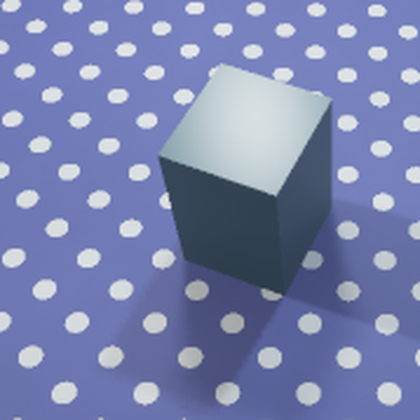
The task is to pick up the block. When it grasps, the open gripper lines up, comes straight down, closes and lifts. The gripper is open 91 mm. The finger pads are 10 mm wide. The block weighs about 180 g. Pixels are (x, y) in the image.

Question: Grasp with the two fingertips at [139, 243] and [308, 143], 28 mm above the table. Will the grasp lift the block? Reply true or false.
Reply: true
